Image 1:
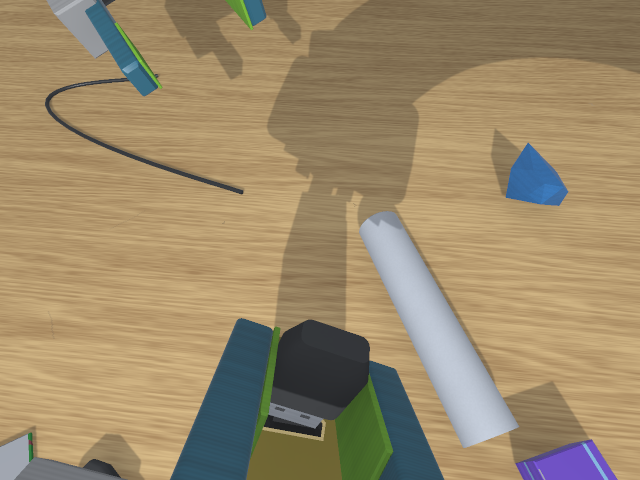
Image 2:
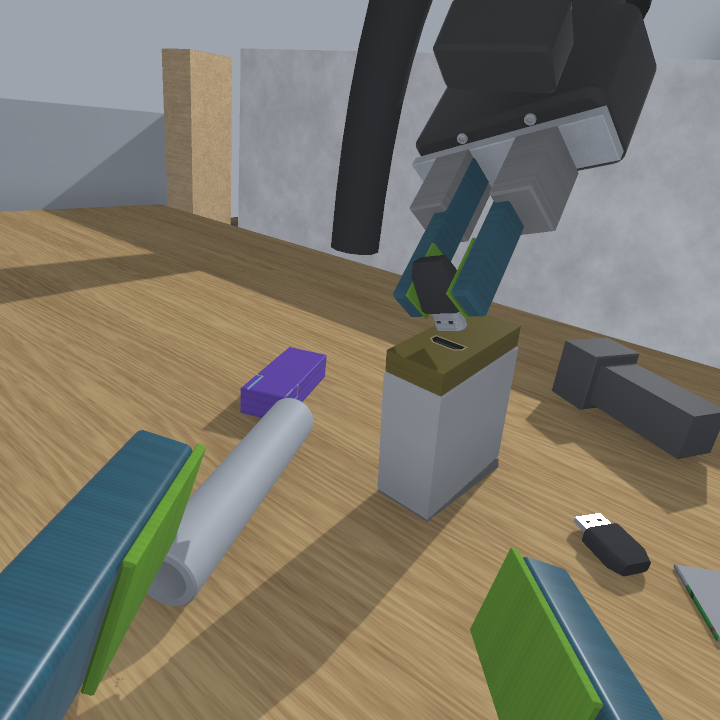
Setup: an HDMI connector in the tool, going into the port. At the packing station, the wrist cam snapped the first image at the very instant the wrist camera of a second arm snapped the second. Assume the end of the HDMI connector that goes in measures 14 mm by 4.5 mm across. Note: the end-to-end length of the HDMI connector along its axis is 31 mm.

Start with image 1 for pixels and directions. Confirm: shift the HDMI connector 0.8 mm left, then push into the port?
Not yet. That move goes the wrong way. Tilt the HDMI connector's back end 21 deg left and 3 deg closer to the camera, pivoting on its tip. Move the HDMI connector 0.8 mm right. Then push it straight in.
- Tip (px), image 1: x=289, y=411
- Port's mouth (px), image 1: x=294, y=421
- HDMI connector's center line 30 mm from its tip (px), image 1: x=334, y=343
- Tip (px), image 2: x=450, y=328
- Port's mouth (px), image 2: x=447, y=343
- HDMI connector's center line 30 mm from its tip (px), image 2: x=429, y=261
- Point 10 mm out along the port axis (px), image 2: x=449, y=321
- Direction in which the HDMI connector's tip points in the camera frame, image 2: [0.34, 0.86, 0.39]
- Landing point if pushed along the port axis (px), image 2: x=448, y=344
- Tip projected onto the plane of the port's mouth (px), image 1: x=290, y=420
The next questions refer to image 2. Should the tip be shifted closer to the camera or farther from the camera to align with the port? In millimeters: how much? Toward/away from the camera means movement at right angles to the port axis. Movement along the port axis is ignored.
Farther, 0.5 mm
